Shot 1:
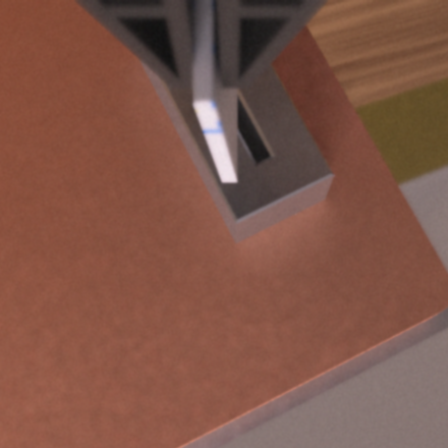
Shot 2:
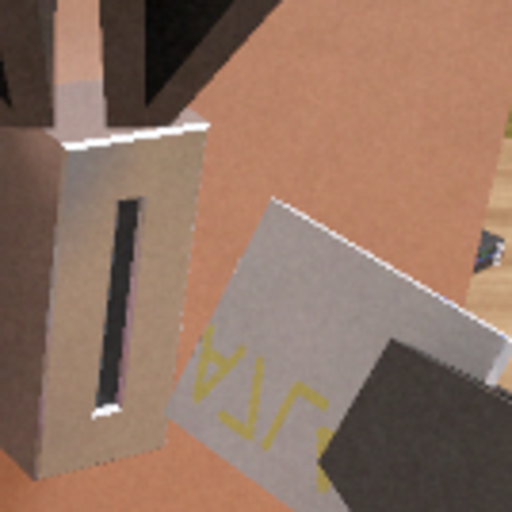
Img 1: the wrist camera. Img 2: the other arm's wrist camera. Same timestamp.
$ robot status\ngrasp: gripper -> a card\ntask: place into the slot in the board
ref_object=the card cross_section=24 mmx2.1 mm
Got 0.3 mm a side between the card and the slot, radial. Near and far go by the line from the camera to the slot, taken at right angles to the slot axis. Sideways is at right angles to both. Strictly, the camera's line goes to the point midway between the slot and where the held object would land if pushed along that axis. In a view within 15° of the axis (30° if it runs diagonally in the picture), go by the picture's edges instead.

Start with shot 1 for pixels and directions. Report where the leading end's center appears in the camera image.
[229, 100]
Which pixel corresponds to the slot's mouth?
[228, 93]
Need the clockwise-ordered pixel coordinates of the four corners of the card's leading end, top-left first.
[222, 21], [236, 21], [237, 182], [222, 182]
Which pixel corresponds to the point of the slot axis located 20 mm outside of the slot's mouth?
[227, 33]
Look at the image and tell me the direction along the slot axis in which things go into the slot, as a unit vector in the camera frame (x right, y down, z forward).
[0.00, 0.19, 0.98]
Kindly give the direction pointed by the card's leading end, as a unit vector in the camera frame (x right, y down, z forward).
[0.08, 0.14, 0.99]
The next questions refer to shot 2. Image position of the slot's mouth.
[119, 309]
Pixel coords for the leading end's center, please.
[221, 309]
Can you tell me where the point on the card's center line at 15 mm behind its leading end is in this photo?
[321, 375]
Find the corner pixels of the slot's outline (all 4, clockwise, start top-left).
[121, 204], [142, 201], [118, 406], [98, 411]
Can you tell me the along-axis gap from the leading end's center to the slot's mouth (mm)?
13 mm
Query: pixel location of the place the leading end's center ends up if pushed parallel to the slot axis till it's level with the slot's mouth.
[149, 251]
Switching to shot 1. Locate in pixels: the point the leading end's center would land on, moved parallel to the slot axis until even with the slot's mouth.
[230, 134]
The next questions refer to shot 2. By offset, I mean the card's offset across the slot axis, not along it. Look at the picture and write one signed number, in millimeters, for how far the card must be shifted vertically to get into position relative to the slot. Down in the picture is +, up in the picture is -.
+7 mm
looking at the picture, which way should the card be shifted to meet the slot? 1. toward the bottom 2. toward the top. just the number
1
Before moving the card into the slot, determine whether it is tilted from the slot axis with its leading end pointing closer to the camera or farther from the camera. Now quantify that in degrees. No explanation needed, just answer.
closer, 4°
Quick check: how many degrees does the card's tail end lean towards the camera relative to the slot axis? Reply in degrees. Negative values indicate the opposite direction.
-4
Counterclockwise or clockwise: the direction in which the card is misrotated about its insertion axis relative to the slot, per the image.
clockwise
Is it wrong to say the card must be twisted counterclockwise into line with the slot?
No
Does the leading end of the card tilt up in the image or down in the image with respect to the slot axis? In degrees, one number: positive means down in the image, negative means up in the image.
4
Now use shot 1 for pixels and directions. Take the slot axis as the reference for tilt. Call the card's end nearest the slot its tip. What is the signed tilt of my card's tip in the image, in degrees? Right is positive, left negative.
5°
